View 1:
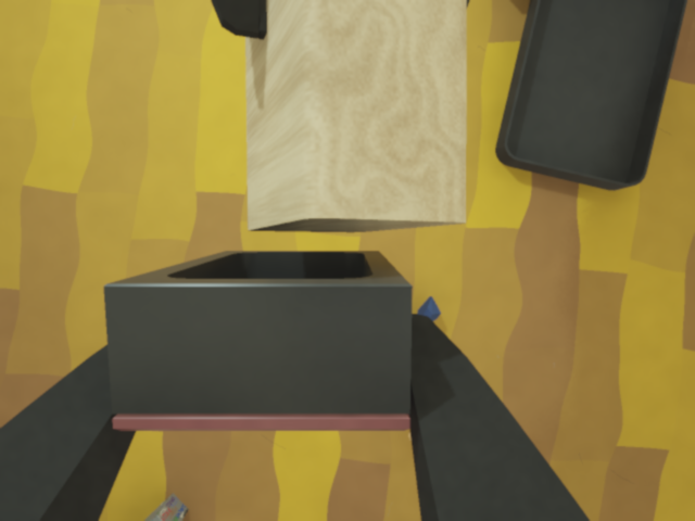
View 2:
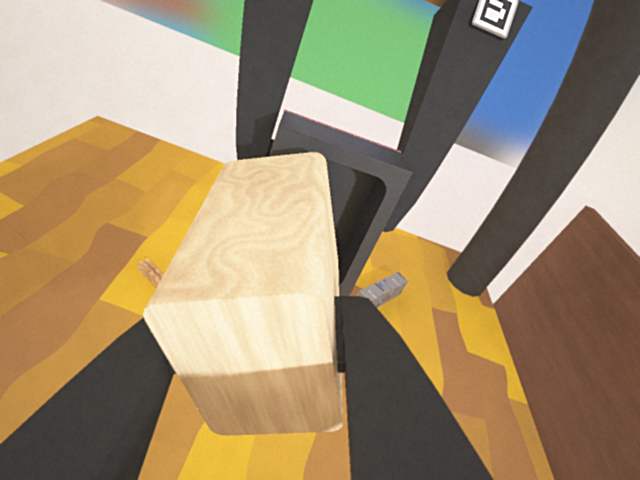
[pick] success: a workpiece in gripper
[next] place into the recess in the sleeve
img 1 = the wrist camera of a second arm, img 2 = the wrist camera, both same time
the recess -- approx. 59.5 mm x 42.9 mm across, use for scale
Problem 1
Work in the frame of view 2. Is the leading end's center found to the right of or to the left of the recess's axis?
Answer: left
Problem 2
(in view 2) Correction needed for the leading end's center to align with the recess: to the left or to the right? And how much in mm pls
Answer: 13.4 mm right
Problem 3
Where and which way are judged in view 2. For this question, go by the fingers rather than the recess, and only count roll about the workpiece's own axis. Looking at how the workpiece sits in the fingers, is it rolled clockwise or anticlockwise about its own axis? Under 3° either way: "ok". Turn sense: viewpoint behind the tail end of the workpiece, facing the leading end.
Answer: anticlockwise
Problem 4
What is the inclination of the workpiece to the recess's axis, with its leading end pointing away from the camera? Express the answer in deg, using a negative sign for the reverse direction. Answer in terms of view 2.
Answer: -5
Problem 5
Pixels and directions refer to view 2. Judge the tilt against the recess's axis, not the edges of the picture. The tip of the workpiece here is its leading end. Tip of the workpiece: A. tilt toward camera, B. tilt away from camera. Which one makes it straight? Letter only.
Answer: B
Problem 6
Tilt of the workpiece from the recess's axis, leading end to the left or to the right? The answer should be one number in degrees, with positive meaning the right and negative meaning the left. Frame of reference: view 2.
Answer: 1
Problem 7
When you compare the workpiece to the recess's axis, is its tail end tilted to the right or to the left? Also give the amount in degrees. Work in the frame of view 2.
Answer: 1° left
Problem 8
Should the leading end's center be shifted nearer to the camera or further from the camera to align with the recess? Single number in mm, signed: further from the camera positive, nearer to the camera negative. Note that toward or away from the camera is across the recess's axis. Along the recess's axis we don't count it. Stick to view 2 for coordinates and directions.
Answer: 6.8
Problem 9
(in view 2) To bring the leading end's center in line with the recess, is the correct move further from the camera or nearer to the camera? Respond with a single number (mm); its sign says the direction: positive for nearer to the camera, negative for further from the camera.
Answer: -6.8
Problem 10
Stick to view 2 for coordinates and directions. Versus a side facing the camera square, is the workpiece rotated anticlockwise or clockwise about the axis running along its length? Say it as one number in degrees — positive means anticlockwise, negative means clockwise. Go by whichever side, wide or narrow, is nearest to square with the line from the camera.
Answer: 19
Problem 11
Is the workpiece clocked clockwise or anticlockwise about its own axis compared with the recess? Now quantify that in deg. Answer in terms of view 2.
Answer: 26° anticlockwise
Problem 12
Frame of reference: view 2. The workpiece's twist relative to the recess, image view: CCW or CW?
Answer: CCW
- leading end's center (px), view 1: (341, 227)
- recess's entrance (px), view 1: (287, 261)
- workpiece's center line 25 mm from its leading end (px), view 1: (341, 129)
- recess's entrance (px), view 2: (317, 226)
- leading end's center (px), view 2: (285, 220)
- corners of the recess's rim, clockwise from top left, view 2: (289, 146), (392, 181), (338, 290), (251, 266)
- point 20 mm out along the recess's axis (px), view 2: (316, 252)
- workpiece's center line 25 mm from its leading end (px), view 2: (278, 260)
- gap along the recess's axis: 9.3 mm
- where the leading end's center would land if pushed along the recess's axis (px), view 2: (286, 210)
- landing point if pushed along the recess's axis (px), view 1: (341, 263)
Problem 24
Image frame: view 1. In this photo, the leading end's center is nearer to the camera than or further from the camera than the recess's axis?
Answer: nearer
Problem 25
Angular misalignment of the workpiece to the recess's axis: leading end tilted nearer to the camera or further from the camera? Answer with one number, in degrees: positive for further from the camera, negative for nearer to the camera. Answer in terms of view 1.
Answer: -5
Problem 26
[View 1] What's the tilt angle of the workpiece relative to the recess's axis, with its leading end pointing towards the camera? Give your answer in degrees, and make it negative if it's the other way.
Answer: 5
